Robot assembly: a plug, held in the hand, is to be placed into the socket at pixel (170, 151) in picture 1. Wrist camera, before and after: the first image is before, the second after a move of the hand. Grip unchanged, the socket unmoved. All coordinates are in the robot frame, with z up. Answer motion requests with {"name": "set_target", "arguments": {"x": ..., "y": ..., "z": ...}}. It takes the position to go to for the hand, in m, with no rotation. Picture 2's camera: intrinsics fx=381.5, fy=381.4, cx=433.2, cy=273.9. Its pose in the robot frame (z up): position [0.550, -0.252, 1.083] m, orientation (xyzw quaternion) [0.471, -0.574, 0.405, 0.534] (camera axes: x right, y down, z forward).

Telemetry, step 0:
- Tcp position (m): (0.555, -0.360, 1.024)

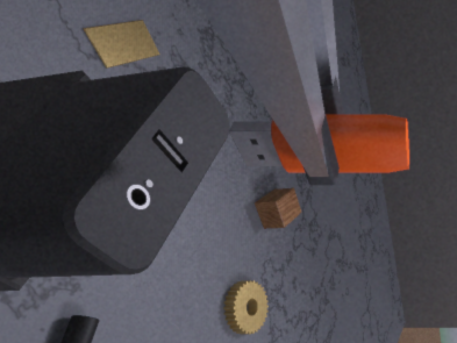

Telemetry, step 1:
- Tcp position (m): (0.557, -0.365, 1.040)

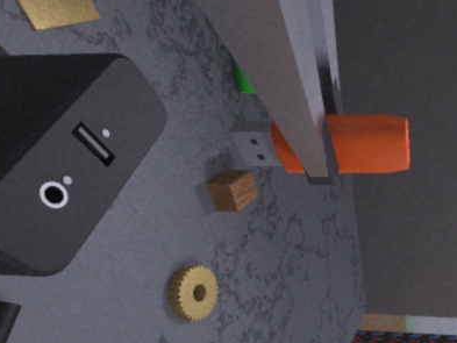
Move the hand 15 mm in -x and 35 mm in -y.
{"name": "set_target", "arguments": {"x": 0.542, "y": -0.400, "z": 1.040}}

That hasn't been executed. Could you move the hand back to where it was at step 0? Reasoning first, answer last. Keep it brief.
Now at (0.557, -0.365, 1.040)
Move by (-0.002, 0.005, -0.016)
x: 0.557 - 0.002 = 0.555
y: -0.365 + 0.005 = -0.360
z: 1.040 - 0.016 = 1.024
=> {"name": "set_target", "arguments": {"x": 0.555, "y": -0.360, "z": 1.024}}
